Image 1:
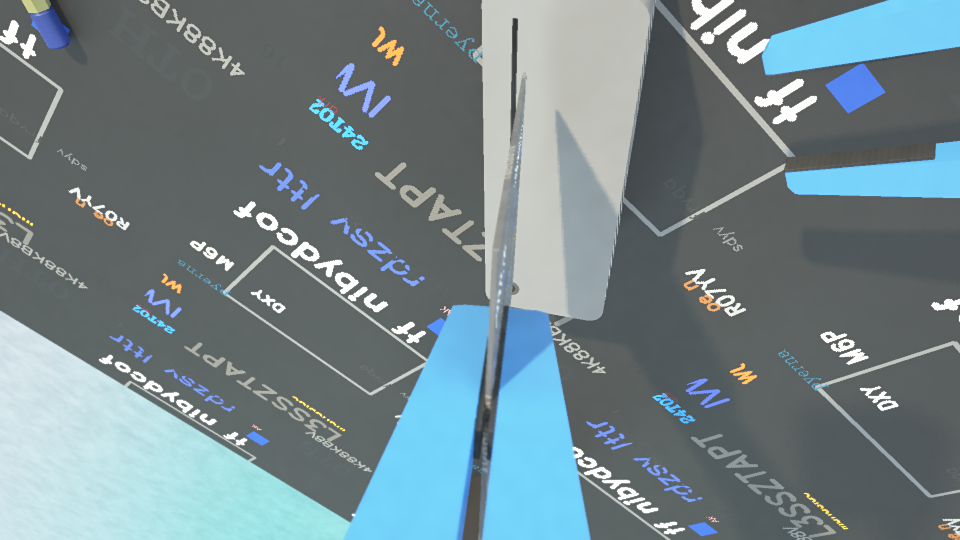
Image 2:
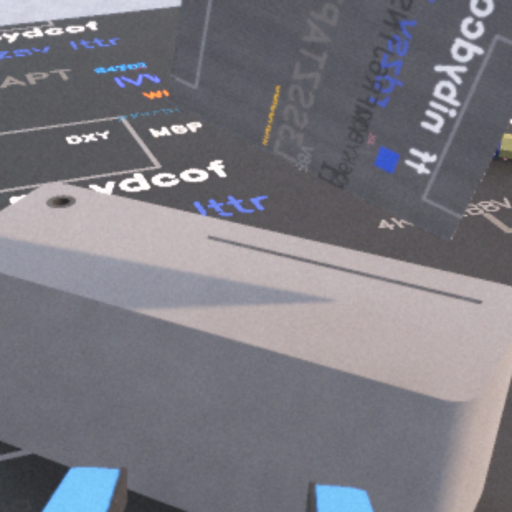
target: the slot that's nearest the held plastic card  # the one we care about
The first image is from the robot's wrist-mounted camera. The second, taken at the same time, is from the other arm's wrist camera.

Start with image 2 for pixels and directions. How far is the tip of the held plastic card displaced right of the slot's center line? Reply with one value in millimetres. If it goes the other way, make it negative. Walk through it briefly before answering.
Tip at (304, 170), slot at (335, 267)
Gap along the axis ≈ 19.9 mm
Pushed straight in, it lands at (298, 275)
Its miss has a component of 36.2 px left
Scale that way ≈ 5.48 px/mm
Offset = 36.2 / 5.48 = 6.6 mm
=> -6.6
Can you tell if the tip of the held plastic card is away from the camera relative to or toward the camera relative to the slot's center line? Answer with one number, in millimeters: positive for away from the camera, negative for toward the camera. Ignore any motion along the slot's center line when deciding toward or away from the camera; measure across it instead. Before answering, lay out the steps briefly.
Image 2: tip at (304, 170), slot at (335, 267)
Image 1: tip at (517, 185), slot at (513, 119)
Let g be the gap along the axis, d the offset away from image 2's camera, and s the offset to the right in image 2
s ≈ -6.6 mm
In image 2 it looks 15.7 mm out along the axis: 0.88 g + 0.48 d + 0.01 s = 15.7
In image 1 it looks 6.9 mm across the axis (right is positive): -0.78 d - 0.63 s = 6.9
Solving: g = 19.8 mm, d = -3.5 mm
=> -3.5
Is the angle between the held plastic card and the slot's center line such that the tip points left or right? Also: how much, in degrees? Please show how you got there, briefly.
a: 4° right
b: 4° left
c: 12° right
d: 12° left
Tip at (304, 170)
20 mm back along its center line: (337, 62)
If it were straight, that would be at (311, 44)
The difference has a component of 26.6 px right
At about 6.62 px/mm, that's 26.6 / 6.62 = 4.0 mm
Its tail end leans asin(4.0 / 20) = 12° that way, so its tip points left
=> d
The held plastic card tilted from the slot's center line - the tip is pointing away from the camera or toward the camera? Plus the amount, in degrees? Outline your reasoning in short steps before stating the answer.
If it were straight, the held plastic card would be seen about 67° from end-on
It's seen about 53° from end-on
Its tail end leans 67 - 53 = 14° toward the camera, so its tip points away from the camera
=> away, 14°
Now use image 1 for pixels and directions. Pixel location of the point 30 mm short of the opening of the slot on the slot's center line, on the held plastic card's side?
(484, 192)
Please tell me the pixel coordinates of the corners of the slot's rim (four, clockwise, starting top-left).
(512, 21), (517, 22), (513, 200), (509, 199)
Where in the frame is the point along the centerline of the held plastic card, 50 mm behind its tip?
(504, 290)
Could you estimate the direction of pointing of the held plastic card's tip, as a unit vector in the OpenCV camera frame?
[0.09, -0.50, 0.86]
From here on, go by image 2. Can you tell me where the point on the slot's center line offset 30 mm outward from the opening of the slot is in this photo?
(349, 103)
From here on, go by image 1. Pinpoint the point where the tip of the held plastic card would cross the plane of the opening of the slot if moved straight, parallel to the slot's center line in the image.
(534, 138)
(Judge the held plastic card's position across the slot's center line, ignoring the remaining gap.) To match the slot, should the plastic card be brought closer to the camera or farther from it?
Closer
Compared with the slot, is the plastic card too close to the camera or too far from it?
Too far
